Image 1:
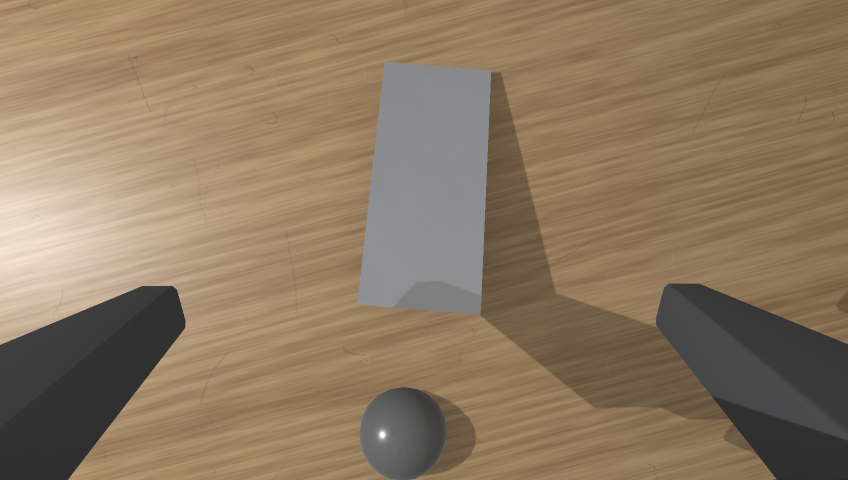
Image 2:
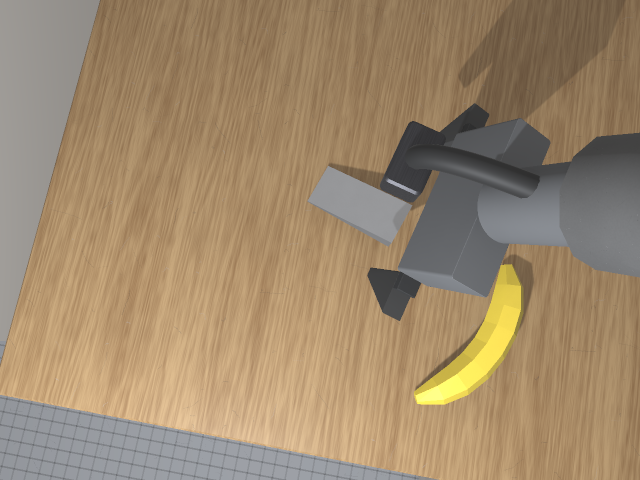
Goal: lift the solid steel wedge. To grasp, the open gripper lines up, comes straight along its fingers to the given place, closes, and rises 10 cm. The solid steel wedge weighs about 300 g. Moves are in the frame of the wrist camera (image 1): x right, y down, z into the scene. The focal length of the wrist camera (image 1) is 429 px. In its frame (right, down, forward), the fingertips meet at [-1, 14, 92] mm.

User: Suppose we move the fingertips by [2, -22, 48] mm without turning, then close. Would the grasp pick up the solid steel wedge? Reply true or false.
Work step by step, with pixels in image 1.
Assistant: Open fingertips: [272, 216] and [585, 215]
Their height above the table: 11 mm
Way in: clear.
The fingers overlap it by 9 mm from their tips.
Width at the pads: 37 mm
Once gripped, the pads press on it about 5° from head-on.
Weight: about 300 g
Center of mass: [426, 212]
The pads can hold that.
Answer: true
